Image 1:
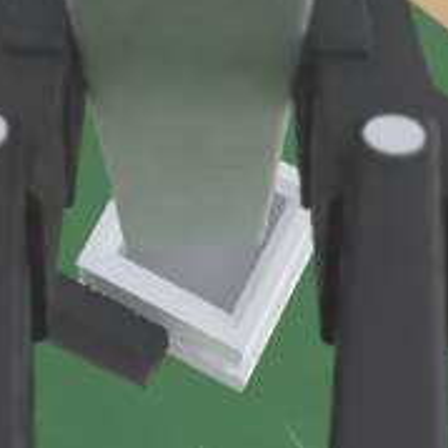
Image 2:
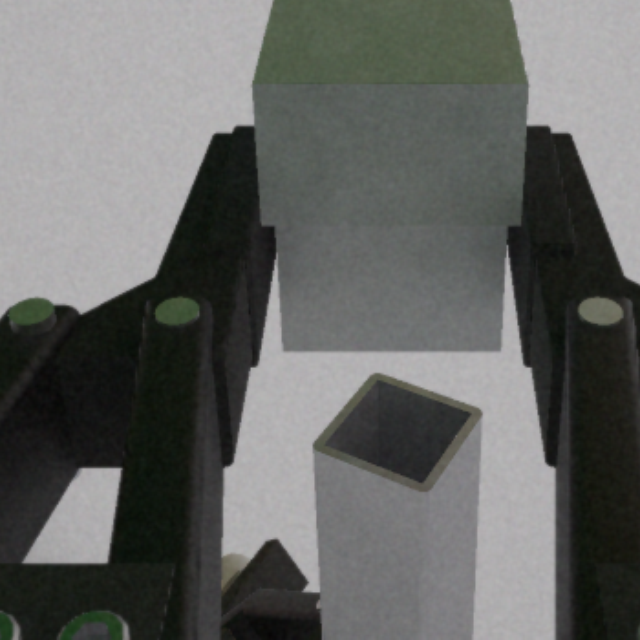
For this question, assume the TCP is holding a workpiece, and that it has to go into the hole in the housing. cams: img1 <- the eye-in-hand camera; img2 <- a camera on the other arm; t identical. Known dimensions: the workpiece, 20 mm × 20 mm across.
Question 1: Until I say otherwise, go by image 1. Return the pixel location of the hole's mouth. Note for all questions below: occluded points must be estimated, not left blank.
(203, 223)

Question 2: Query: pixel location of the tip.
(193, 176)

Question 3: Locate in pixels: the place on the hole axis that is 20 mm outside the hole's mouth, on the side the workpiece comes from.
(203, 196)

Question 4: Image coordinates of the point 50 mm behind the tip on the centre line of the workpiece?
(191, 78)

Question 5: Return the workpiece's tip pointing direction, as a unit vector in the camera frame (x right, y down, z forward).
[0.00, 0.37, 0.93]

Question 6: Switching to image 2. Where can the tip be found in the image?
(399, 428)

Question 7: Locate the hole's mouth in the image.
(392, 287)

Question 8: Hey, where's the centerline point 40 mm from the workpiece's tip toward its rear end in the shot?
(399, 607)

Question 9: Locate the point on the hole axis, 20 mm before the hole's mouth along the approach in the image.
(393, 393)

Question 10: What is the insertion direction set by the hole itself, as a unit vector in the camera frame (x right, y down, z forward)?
[0.00, -0.88, -0.48]

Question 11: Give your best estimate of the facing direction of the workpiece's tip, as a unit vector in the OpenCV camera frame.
[0.00, -0.88, -0.48]

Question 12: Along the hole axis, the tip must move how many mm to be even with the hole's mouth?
25.1 mm

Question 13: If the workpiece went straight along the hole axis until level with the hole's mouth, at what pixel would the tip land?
(398, 295)

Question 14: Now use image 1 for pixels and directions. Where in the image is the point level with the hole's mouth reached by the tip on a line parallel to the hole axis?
(193, 212)

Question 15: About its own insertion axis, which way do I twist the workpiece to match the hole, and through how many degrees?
Clockwise, through 28 degrees.

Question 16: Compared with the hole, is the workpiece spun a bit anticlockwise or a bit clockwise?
anticlockwise

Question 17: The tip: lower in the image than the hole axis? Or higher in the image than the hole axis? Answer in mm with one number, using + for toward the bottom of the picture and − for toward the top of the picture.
-1.8

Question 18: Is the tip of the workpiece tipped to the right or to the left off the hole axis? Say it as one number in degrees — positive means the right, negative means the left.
0
